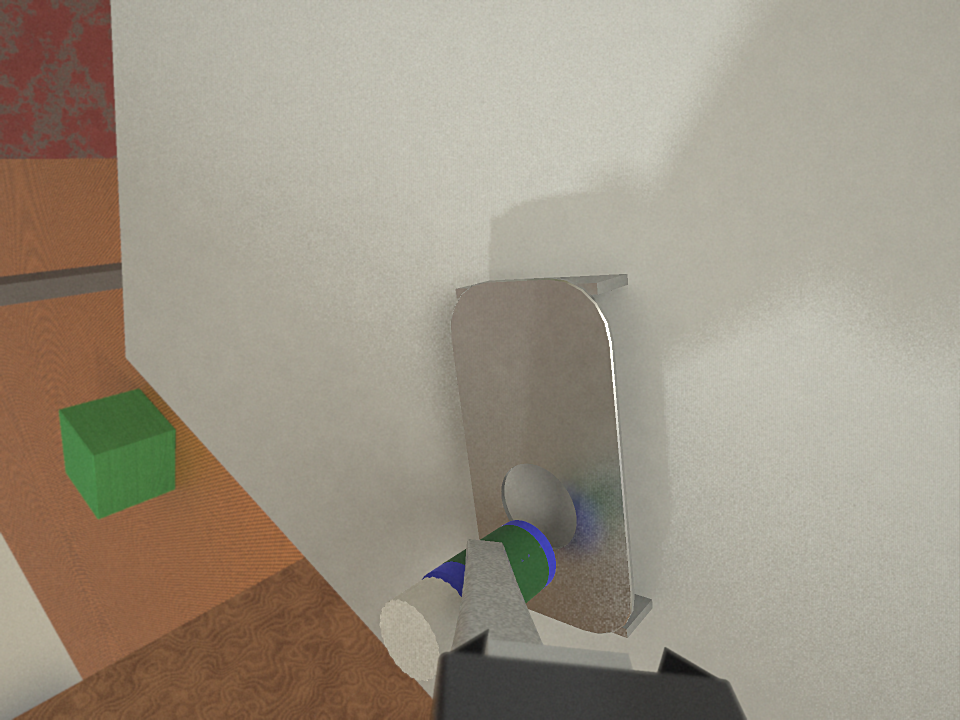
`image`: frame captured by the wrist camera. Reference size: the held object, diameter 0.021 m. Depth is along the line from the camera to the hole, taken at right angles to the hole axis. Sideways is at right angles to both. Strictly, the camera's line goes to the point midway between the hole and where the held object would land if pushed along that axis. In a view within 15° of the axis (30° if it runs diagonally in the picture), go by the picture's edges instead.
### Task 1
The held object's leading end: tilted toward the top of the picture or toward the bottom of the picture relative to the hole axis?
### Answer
Down
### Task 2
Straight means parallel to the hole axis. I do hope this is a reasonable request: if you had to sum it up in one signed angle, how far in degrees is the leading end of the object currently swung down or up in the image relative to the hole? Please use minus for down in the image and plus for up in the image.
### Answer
-2°
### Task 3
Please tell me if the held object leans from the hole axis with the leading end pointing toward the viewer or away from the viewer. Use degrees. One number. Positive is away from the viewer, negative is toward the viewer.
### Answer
4
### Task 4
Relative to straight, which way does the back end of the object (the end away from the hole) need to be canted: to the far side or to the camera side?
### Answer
Far side
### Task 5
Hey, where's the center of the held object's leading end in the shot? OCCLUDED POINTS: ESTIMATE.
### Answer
(529, 551)
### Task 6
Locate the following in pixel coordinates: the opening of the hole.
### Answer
(537, 506)
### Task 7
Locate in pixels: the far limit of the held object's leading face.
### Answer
(512, 563)
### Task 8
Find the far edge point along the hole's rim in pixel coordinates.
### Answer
(512, 526)
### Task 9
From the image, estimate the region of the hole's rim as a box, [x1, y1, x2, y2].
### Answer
[501, 463, 576, 549]
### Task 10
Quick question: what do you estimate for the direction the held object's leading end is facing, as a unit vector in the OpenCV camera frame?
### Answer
[0.62, -0.18, 0.76]
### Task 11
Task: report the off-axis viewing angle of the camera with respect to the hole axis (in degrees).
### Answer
45 deg
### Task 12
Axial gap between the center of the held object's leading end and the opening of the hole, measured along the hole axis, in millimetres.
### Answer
7 mm
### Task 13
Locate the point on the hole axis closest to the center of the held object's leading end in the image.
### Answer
(522, 517)
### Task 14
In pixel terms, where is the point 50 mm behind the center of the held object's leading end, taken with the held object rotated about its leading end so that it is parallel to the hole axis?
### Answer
(406, 649)
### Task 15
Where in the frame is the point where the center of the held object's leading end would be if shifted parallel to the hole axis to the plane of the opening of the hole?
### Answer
(543, 540)
